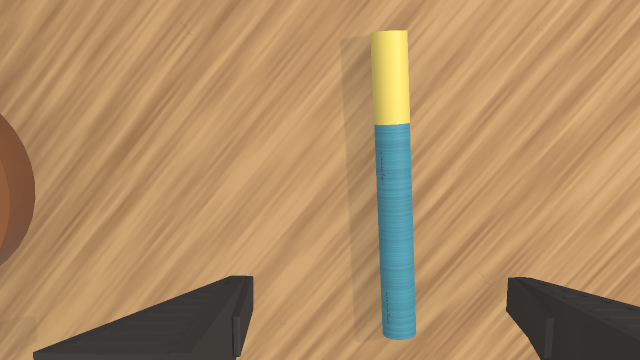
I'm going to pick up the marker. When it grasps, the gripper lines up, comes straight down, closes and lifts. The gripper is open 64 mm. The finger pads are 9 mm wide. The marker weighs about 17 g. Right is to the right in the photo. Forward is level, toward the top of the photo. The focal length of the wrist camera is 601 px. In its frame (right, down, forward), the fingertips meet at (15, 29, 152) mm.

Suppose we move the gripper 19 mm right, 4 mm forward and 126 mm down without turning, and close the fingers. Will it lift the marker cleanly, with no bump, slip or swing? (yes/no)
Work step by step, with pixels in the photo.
Open fingertips: (323, 188) and (462, 189)
Their height above the table: 7 mm
Way in: clear.
The fingers overlap it by 9 mm from their tips.
Width at the pads: 16 mm
Once gripped, the pads press on it head-on.
Weight: about 17 g
Center of mass: (394, 187), 1 mm horizontally from the middle of where it's gripped
The pads can hold that.
Answer: yes

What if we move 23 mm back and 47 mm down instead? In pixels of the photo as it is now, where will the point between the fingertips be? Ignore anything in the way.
(364, 310)

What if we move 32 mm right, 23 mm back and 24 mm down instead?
(478, 337)

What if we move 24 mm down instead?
(371, 263)

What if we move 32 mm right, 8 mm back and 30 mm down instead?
(475, 283)

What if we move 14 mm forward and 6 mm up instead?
(382, 244)

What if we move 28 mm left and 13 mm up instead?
(263, 312)

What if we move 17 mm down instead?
(373, 271)
